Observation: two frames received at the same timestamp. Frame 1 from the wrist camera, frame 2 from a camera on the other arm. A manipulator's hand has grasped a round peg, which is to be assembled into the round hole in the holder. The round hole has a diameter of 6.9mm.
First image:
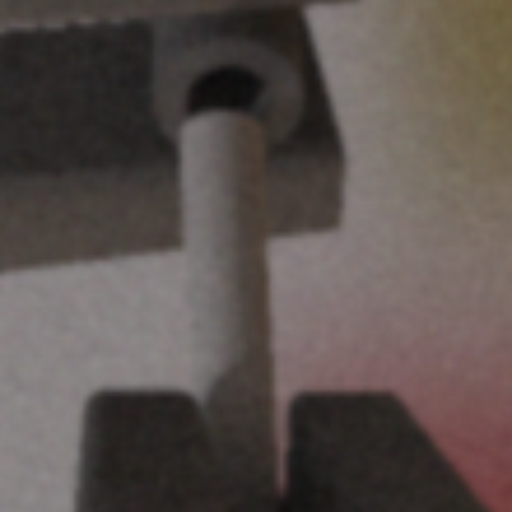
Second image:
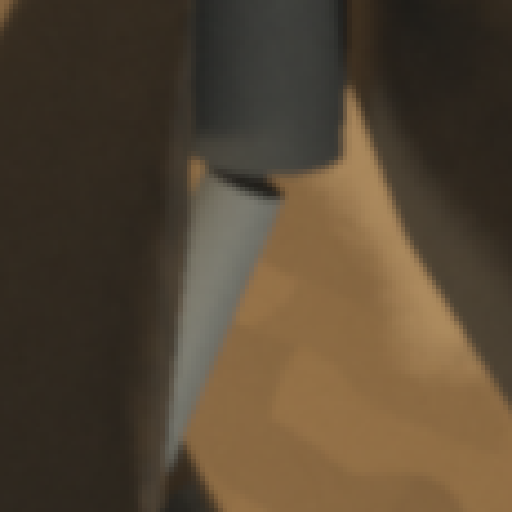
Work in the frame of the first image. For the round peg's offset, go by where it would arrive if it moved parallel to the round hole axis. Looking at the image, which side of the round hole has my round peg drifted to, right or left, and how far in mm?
Left, 0.7 mm
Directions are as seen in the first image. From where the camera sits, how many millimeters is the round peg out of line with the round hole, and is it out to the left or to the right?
0.7 mm, to the left
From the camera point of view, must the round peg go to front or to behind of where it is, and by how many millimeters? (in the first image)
To front, 1.5 mm
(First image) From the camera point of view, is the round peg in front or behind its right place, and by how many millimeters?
Behind, 1.5 mm
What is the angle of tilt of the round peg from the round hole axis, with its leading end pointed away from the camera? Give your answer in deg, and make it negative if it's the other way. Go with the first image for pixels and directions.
-21
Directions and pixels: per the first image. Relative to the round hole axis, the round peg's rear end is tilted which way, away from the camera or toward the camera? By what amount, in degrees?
Away, 21°
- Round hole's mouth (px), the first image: (228, 101)
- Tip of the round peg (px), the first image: (220, 133)
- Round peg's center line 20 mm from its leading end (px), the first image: (231, 364)
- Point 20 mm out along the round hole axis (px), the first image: (236, 269)
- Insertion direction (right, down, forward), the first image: [0.03, -0.72, 0.69]
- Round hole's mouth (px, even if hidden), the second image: (265, 150)
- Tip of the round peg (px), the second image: (245, 179)
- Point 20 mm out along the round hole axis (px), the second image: (259, 406)
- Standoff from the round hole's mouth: 2.0 mm
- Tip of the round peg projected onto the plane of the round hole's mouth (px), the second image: (245, 152)
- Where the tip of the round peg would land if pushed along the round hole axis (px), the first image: (220, 117)
